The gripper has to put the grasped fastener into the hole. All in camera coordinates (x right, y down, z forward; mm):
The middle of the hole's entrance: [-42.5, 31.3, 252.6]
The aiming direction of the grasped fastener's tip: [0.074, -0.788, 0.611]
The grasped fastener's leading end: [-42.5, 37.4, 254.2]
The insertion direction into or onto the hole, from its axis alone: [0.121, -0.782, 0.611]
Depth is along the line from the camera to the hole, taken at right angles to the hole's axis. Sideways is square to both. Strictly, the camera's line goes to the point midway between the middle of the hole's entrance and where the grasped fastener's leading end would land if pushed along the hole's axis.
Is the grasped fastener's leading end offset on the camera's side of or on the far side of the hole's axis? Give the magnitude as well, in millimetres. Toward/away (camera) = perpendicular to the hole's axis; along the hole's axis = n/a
far side, 5 mm

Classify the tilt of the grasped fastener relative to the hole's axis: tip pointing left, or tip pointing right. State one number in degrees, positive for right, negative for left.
-3

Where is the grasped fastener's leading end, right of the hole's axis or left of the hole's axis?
right
